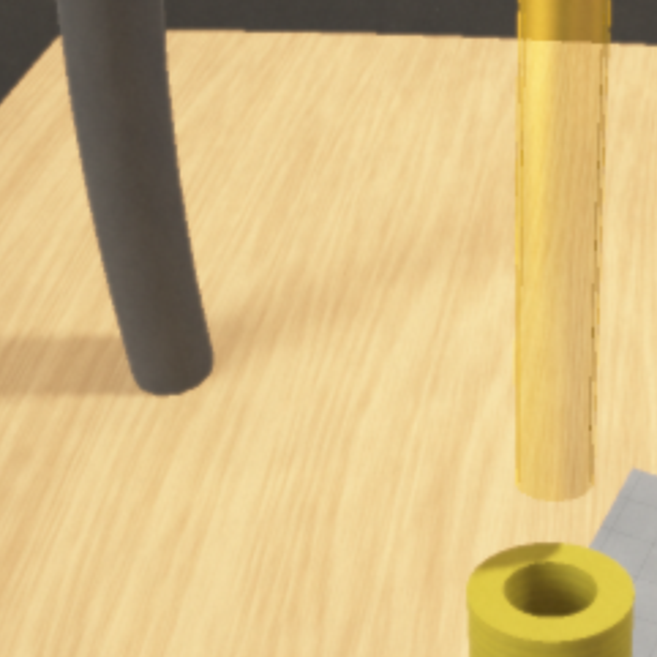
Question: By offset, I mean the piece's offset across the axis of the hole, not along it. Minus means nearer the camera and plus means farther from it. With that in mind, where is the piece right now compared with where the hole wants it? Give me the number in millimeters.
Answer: +5 mm

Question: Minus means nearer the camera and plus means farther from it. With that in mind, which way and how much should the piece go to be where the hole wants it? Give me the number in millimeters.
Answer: -5 mm

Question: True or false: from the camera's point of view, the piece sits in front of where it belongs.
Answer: False
